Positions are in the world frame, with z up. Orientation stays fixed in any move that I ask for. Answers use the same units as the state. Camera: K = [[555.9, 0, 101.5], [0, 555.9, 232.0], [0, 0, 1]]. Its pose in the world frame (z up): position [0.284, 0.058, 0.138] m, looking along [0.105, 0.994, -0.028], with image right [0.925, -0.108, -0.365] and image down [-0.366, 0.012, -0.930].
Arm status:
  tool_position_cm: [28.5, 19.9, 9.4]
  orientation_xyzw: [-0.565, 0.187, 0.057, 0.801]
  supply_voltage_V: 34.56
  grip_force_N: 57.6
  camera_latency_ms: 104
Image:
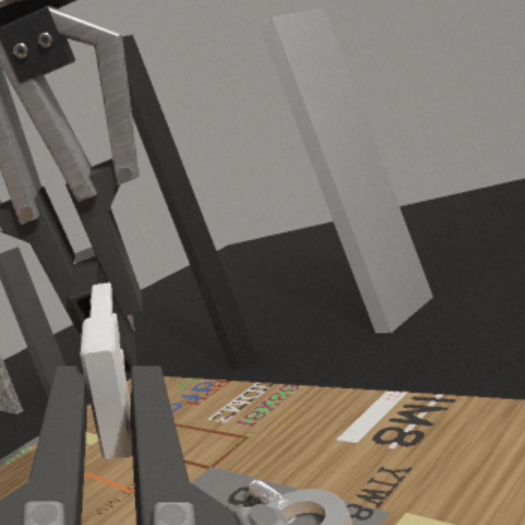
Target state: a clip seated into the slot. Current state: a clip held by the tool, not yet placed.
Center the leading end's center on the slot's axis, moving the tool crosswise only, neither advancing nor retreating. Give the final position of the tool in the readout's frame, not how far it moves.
[28.2, 20.1, 9.0]
